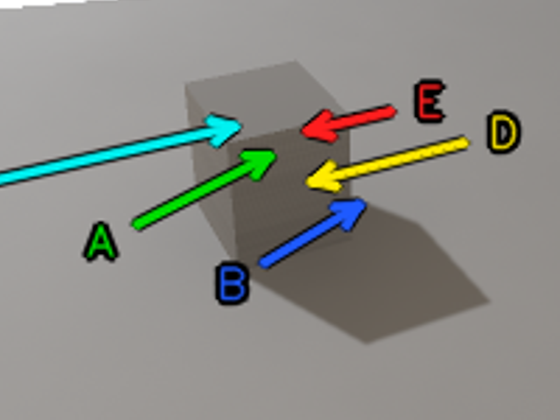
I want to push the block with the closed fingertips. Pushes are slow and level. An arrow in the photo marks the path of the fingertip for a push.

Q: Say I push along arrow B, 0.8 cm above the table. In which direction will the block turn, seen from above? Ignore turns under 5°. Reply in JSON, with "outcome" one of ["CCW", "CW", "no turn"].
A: {"outcome": "CCW"}
